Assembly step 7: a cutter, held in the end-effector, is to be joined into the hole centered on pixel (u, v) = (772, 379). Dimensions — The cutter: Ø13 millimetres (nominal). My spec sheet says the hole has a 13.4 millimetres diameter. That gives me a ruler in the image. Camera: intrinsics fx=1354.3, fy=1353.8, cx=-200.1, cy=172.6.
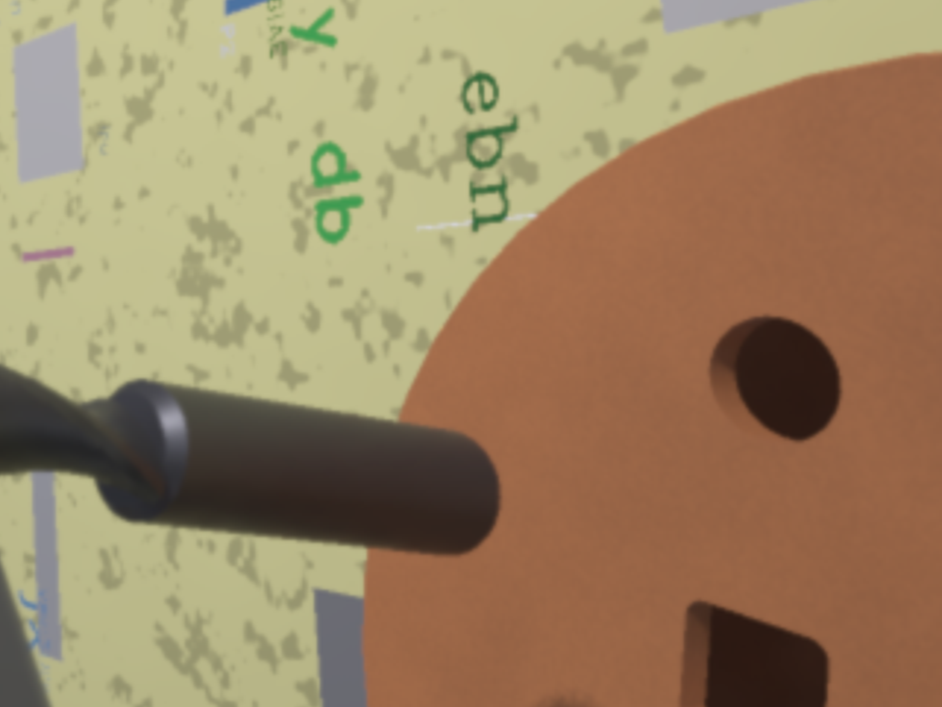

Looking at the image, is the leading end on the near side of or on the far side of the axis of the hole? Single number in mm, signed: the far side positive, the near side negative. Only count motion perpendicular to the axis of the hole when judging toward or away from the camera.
+13.9
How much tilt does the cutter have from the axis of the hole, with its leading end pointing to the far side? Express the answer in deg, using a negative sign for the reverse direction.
+6
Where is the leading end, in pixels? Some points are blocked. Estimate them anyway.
(452, 493)
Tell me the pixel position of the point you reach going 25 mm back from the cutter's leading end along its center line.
(277, 469)
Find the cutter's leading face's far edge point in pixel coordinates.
(410, 493)
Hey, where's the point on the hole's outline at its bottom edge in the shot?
(786, 444)
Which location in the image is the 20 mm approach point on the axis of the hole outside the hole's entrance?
(641, 385)
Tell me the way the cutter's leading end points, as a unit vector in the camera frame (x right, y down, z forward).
[0.88, 0.19, 0.43]
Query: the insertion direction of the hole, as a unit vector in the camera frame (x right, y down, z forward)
[0.93, 0.03, 0.37]
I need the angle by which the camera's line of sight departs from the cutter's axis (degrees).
38°
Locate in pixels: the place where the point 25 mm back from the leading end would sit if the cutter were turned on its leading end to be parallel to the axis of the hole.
(261, 508)
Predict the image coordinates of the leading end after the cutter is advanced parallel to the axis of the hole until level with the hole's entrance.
(666, 476)
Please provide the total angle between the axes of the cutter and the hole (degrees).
10°
